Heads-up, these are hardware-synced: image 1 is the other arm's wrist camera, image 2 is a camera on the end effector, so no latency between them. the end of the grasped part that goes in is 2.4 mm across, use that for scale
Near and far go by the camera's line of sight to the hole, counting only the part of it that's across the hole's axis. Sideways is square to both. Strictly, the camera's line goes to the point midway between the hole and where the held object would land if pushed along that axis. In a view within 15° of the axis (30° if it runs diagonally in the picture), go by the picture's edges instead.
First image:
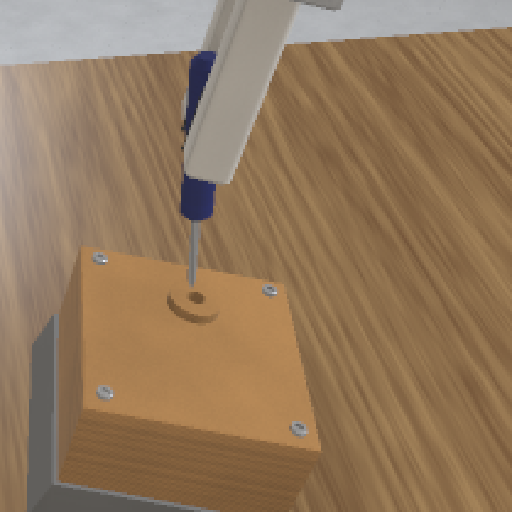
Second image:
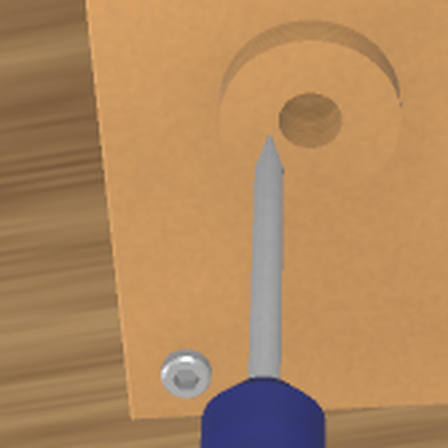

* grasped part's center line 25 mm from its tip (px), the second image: (264, 395)
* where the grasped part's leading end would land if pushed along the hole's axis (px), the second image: (269, 135)
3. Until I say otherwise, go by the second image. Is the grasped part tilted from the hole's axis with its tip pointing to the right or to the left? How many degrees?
right, 1°
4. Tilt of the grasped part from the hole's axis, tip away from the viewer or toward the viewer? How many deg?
toward, 13°
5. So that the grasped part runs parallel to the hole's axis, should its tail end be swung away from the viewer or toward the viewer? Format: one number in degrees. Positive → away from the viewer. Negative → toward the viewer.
-13
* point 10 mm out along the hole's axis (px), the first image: (206, 271)
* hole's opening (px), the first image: (195, 297)
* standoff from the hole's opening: 0.2 mm
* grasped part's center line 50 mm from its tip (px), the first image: (201, 140)
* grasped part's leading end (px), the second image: (269, 136)
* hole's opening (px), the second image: (310, 120)
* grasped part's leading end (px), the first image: (190, 288)
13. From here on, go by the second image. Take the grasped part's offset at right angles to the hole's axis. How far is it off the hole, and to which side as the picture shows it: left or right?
3.4 mm to the left
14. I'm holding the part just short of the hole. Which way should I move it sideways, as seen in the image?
Right.
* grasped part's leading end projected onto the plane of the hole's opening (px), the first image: (190, 288)
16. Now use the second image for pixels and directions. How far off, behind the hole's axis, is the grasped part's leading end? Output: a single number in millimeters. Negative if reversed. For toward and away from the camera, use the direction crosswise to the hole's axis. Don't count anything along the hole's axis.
1.4
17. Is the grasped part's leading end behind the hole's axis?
yes
